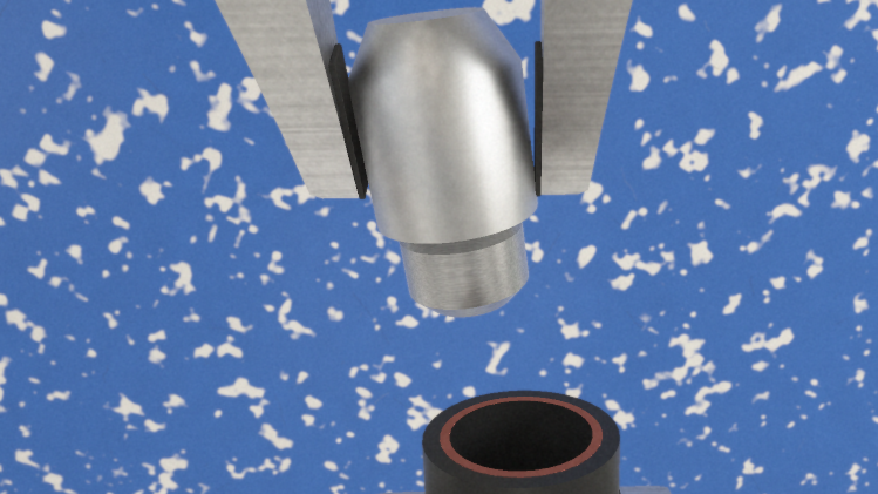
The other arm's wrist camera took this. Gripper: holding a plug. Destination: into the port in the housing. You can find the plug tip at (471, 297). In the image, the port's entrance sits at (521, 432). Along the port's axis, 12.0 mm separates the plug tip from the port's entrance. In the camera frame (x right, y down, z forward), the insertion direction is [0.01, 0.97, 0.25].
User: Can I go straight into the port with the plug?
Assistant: No. Tilt the plug's tail end 6° right and 9° to the far side, pivoting on its leading end. Shift the plug 6.4 mm right and 21.2 mm to the near side. Then slide it straight in.
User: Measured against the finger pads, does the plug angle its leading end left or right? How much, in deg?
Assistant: Right, 6°
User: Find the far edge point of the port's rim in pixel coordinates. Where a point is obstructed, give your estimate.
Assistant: (518, 401)
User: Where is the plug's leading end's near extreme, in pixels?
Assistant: (471, 316)
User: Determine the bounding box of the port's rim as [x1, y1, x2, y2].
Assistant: [449, 400, 592, 471]
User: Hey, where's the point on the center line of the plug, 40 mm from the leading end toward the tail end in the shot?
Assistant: (428, 27)
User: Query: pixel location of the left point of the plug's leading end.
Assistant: (430, 302)
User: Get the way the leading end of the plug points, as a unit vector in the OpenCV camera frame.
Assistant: [0.11, 0.91, 0.39]
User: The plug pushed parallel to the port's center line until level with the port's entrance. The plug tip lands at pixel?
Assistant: (474, 369)
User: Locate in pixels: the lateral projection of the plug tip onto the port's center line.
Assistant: (519, 346)
